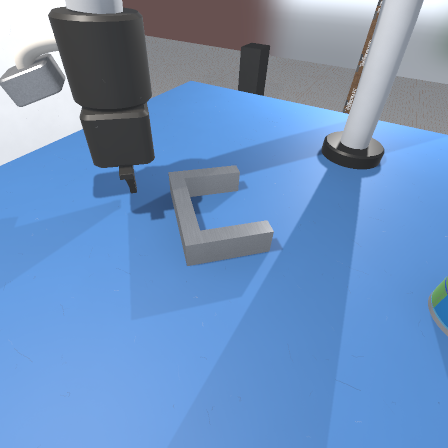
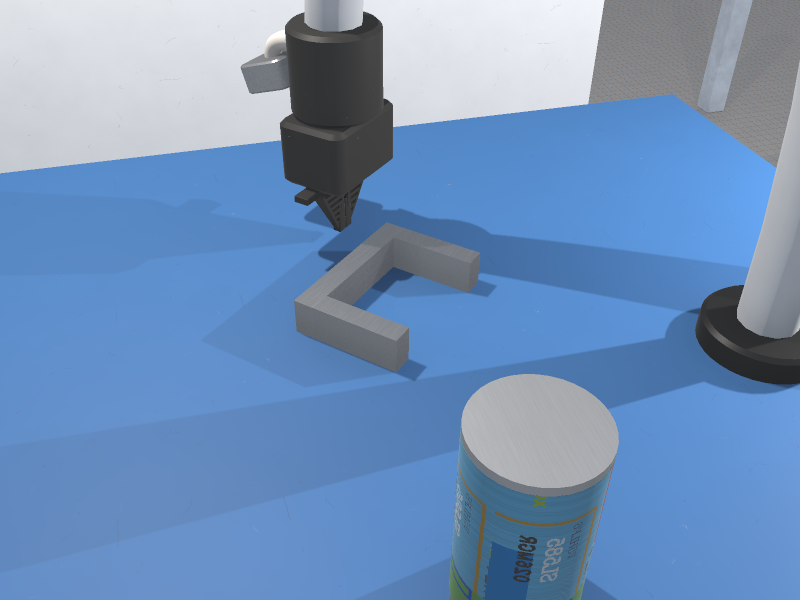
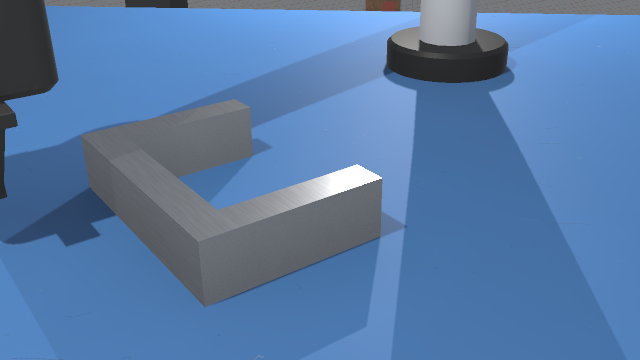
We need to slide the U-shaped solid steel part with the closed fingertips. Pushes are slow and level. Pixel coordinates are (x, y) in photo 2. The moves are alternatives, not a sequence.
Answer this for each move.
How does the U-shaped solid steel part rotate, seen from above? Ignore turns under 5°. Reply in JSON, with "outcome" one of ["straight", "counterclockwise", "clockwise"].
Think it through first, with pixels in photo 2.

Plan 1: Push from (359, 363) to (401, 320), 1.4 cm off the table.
Center of mass: (377, 286)
Looking along the push, its line passes 3.7 cm right of the center of mass.
Pushing on the right turns it counterclockwise.
Answer: {"outcome": "counterclockwise"}

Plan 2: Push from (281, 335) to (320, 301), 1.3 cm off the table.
Center of mass: (377, 286)
Looking along the push, its line passes 2.6 cm left of the center of mass.
Pushing on the left turns it clockwise.
Answer: {"outcome": "clockwise"}

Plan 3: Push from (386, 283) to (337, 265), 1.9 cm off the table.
Center of mass: (377, 286)
The line of the push goes through the center of mass.
That leaves almost no lever to turn it.
Answer: {"outcome": "straight"}

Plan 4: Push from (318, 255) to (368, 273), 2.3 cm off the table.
Center of mass: (377, 286)
The line of the push goes through the center of mass.
That leaves almost no lever to turn it.
Answer: {"outcome": "straight"}

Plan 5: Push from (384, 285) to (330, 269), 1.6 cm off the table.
Center of mass: (377, 286)
The line of the push goes through the center of mass.
That leaves almost no lever to turn it.
Answer: {"outcome": "straight"}
